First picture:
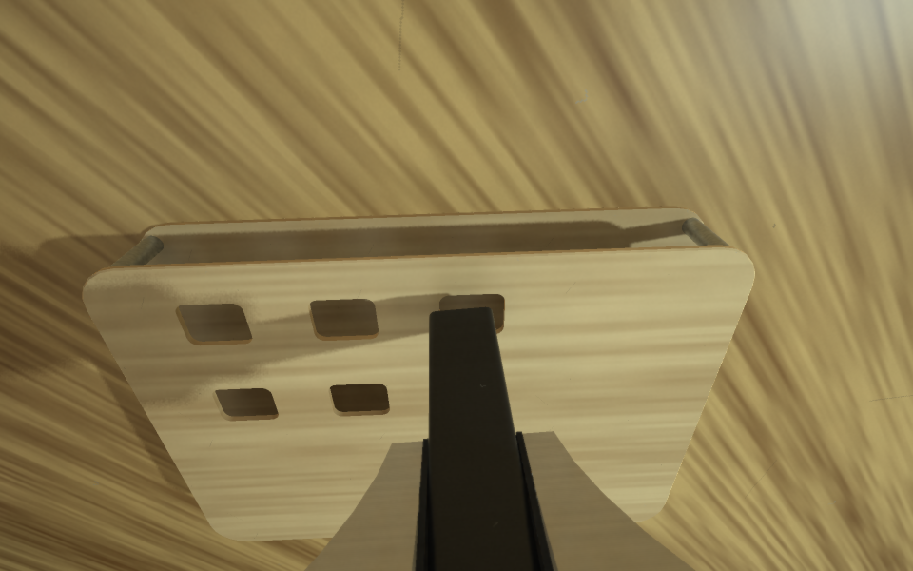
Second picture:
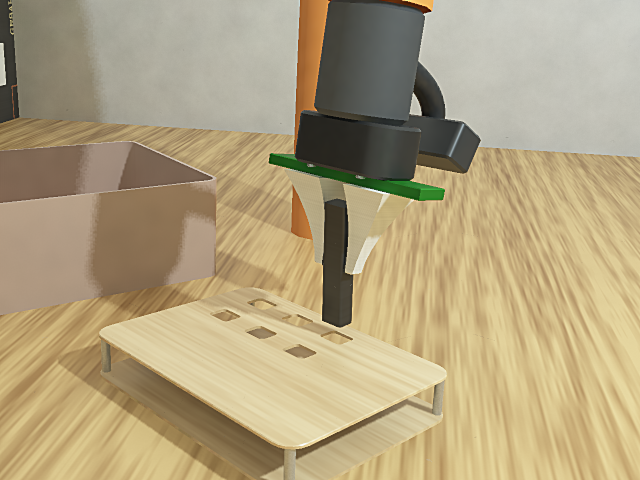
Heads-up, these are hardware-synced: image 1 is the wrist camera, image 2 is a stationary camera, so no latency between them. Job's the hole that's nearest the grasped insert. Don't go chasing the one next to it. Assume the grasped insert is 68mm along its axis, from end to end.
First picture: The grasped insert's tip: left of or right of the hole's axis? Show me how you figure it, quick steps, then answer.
Tip at [461, 327], hole at [472, 315]
Gap along the axis ≈ 8.0 mm
Pushed straight in, it lands at [460, 307]
Its miss has a component of 11.1 px left
Scale that way ≈ 4.05 px/mm
Offset = 11.1 / 4.05 = 2.7 mm
Answer: left
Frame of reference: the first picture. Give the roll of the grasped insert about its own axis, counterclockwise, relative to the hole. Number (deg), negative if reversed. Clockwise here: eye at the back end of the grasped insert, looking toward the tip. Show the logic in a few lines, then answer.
Across its tip, its midline runs from [430, 330] to [492, 324]
Matched to the hole, that would run from [430, 328] to [492, 326]
So it's rolled about 3° counterclockwise
Answer: +3
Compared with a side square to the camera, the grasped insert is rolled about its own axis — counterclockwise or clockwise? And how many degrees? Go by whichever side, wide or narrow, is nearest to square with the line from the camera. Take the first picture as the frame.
clockwise, 1 degree
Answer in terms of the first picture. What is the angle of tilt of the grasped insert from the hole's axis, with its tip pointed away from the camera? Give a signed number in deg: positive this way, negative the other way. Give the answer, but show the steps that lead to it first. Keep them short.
Tip at [461, 327]
30 mm back along its center line: [471, 438]
If it were straight, that would be at [469, 434]
The difference has a component of 4.6 px away from the camera
At about 3.8 px/mm, that's 4.6 / 3.8 = 1.2 mm
Its back end leans asin(1.2 / 30) = 2° that way, so its tip points toward the camera
Answer: -2
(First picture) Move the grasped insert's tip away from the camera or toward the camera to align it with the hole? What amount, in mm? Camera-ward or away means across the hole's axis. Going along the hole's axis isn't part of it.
away, 2.8 mm
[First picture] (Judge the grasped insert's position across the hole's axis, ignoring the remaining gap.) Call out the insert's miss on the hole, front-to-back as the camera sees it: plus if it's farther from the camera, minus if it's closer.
-2.8 mm
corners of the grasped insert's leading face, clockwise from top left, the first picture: [428, 311], [492, 306], [493, 342], [432, 347]
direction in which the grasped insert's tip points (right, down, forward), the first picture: [-0.05, -0.57, 0.82]
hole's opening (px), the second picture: [336, 337]
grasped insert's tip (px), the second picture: [336, 321]
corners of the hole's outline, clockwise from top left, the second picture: [318, 335], [334, 329], [354, 339], [339, 345]
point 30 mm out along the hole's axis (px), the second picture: [339, 286]
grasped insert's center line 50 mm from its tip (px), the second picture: [339, 236]
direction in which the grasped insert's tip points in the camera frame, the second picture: [-0.02, 0.94, 0.33]
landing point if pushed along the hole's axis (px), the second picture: [336, 334]
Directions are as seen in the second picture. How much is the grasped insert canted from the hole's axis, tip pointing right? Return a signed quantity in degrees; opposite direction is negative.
+1
